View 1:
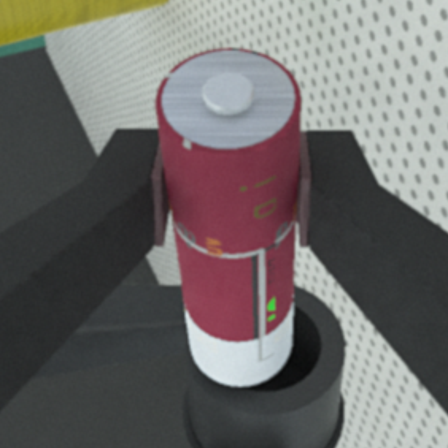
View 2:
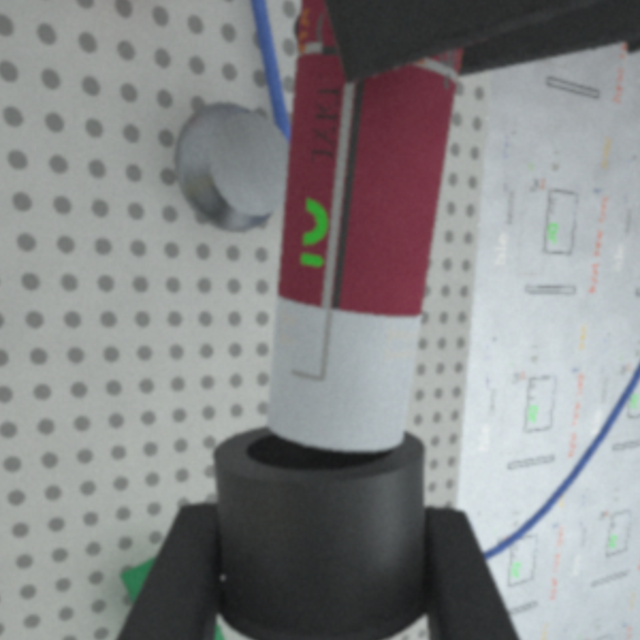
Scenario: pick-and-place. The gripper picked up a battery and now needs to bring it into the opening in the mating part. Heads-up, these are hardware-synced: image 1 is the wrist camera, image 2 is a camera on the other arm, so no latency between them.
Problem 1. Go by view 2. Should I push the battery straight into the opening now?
No. Tilt the battery's back end 8° to the left, pivoting on its tip. Move the battery 2.1 mm to the left and 4.3 mm away from the viewer. Then guide it straight in.
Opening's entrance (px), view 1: (265, 343)
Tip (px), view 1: (241, 339)
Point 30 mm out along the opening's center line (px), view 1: (268, 234)
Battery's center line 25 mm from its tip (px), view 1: (237, 266)
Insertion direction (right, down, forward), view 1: [-0.02, 0.73, 0.68]
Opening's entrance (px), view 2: (320, 447)
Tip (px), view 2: (334, 431)
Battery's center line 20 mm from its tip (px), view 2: (353, 276)
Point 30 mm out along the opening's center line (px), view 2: (311, 218)
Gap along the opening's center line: 3.4 mm
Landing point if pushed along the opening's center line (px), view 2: (335, 455)
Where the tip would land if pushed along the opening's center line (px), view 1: (241, 350)
